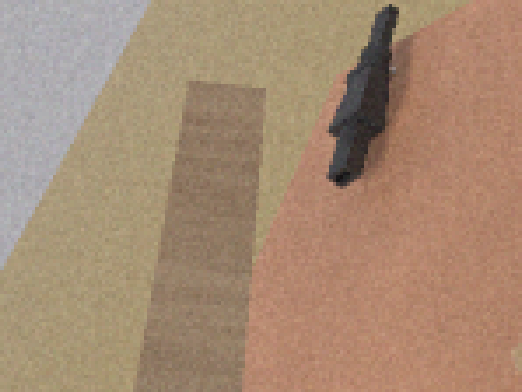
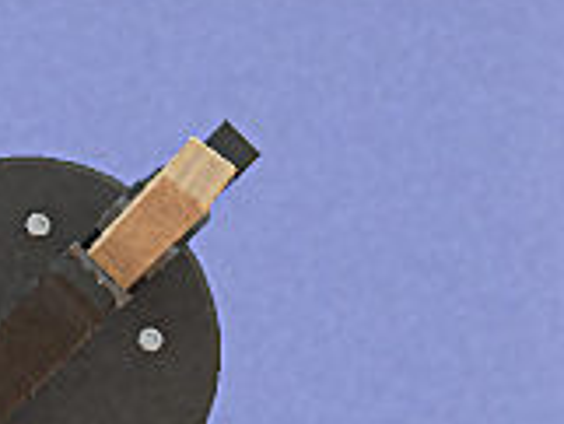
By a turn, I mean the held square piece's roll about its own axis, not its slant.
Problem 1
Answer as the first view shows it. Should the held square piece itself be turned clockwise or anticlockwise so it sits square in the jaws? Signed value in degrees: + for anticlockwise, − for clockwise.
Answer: 9
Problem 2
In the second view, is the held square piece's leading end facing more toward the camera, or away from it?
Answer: Toward
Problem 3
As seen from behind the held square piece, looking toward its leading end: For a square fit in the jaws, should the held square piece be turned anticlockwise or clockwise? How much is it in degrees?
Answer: Anticlockwise, 9 degrees
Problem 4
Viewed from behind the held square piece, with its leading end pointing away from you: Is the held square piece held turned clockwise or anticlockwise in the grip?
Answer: Clockwise
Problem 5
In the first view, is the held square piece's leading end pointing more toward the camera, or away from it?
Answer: Away
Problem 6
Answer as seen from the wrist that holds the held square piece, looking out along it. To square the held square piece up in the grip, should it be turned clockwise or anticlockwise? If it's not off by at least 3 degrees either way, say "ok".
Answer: Anticlockwise
